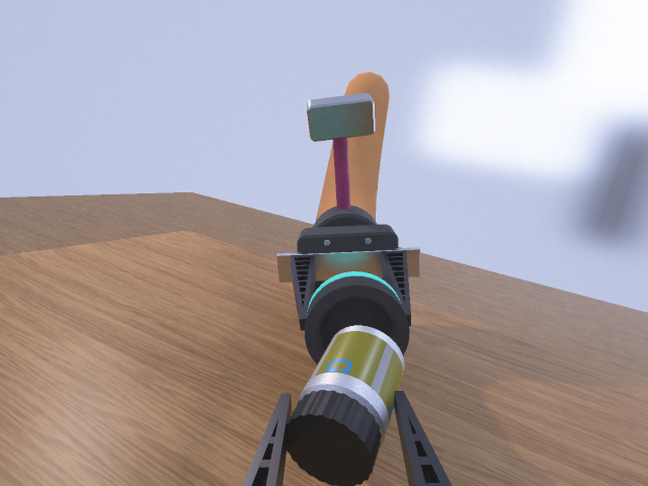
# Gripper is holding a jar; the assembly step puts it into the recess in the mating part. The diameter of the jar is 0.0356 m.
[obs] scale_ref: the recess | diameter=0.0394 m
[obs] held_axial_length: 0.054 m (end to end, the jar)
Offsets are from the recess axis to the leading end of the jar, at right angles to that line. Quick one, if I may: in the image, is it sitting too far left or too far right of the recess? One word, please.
right
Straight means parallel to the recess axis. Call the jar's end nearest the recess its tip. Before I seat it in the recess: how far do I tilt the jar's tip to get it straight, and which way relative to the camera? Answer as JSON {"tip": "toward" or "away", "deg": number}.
{"tip": "away", "deg": 7}
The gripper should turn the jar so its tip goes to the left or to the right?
So the tip goes to the left.
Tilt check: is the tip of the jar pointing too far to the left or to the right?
right
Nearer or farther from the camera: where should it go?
farther
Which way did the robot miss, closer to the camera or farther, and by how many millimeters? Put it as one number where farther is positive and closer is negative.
-1.7 mm
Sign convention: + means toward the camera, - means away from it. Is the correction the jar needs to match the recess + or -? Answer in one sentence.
The correction is -.
